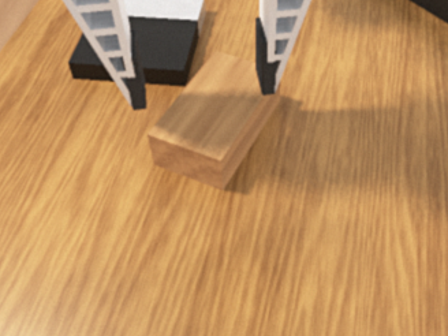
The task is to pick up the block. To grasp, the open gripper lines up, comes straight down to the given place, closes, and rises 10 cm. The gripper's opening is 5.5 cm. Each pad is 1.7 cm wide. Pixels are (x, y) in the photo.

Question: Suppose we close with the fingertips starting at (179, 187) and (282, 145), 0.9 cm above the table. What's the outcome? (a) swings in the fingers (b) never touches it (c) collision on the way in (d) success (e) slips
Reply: e
